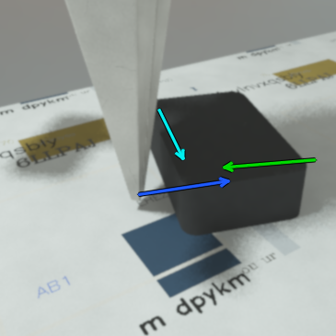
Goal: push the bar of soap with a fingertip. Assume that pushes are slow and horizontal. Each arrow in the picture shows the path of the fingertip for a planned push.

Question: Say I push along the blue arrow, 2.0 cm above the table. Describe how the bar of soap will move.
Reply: It slides, and turns counterclockwise by about 20° (seen from above).
